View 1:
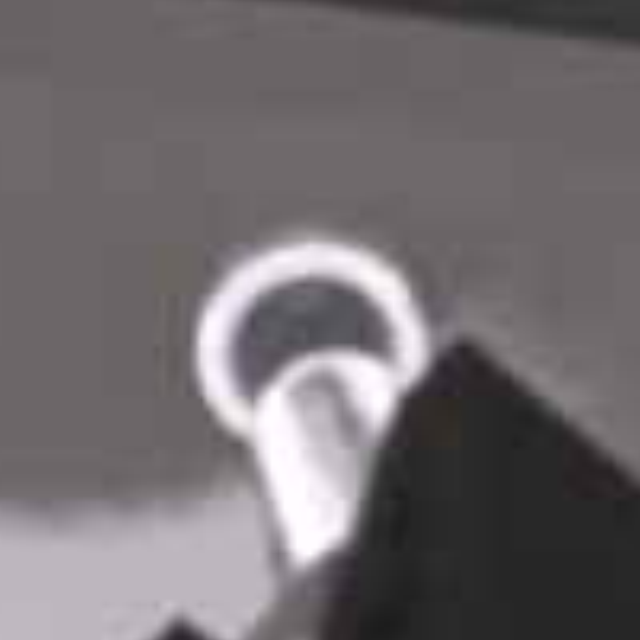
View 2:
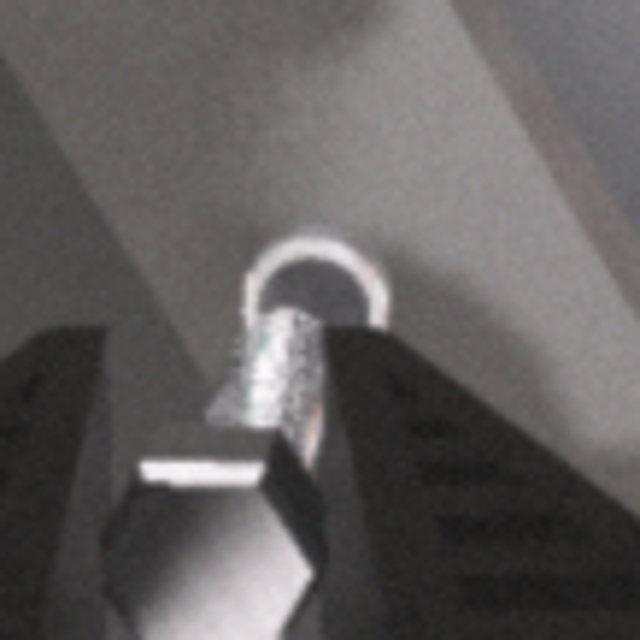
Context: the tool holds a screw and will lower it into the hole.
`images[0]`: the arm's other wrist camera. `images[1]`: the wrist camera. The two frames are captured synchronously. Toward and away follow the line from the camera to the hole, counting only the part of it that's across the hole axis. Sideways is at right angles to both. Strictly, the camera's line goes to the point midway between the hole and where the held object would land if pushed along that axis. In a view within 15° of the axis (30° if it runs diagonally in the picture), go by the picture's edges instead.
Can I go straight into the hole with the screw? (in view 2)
Yes. It's lined up and straight, so slide it straight in.
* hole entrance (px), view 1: (313,356)
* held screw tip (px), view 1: (334,427)
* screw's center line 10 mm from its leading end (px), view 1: (350,505)
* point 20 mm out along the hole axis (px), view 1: (341,500)
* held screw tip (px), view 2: (288,360)
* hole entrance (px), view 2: (313,312)
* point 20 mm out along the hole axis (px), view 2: (279,399)
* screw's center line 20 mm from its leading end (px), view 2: (248,460)
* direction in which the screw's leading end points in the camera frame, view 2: [0.09, -0.23, 0.97]
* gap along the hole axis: 0.012 m
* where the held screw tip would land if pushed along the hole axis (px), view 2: (307,312)
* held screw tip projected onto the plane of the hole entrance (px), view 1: (319,349)
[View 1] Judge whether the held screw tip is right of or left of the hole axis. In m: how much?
0.000 m
